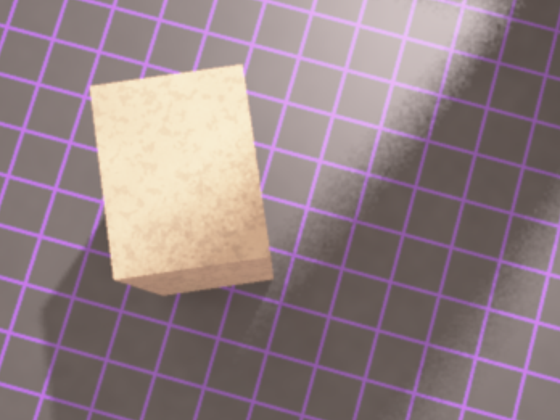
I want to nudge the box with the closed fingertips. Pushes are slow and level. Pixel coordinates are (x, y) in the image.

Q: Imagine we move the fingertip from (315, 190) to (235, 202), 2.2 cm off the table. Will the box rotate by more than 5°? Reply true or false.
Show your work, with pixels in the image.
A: In the image, it goes mostly left.
The center of mass is at (196, 198). Projected to the push's height, it's at (202, 207).
The push's line passes through the center of mass.
Pushing left, through the center of mass, slides it with almost no turn.
Answer: false
